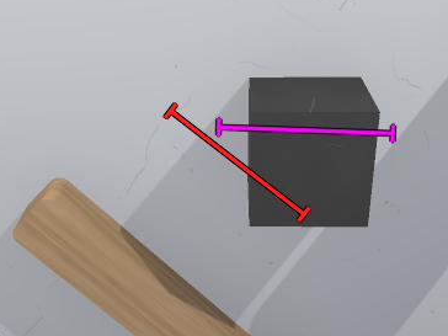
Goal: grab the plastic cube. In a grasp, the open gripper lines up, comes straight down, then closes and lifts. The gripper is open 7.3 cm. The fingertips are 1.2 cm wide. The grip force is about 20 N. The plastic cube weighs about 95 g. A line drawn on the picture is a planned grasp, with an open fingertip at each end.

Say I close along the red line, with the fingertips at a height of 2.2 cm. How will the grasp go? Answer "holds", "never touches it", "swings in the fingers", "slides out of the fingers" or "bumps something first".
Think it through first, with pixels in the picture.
Open fingertips: (170, 111) and (304, 214)
Way in: a finger hits the plastic cube at (326, 226).
Answer: bumps something first
